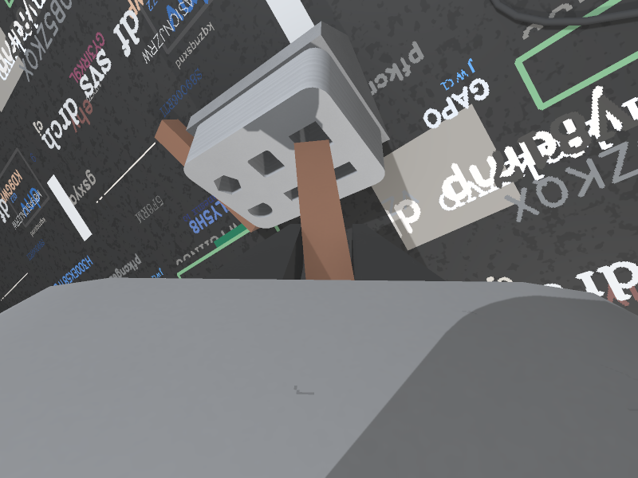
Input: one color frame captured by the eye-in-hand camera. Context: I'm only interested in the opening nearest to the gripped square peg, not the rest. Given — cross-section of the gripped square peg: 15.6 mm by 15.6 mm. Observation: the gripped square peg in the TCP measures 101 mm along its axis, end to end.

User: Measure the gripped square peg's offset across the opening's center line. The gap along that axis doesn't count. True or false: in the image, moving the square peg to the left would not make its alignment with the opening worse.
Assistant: True

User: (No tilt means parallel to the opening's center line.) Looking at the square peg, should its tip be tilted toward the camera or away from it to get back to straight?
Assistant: toward

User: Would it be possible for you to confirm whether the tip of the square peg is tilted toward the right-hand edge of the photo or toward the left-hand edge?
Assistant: It is tilted toward the left-hand edge.

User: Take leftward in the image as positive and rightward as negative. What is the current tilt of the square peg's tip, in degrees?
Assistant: 7°

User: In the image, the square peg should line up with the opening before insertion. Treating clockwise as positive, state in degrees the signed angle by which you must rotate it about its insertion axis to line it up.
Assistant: -33°

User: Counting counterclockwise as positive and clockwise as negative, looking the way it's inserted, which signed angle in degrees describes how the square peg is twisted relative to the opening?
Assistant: -33°

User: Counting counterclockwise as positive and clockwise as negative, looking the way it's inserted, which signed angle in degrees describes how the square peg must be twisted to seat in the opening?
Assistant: 33°
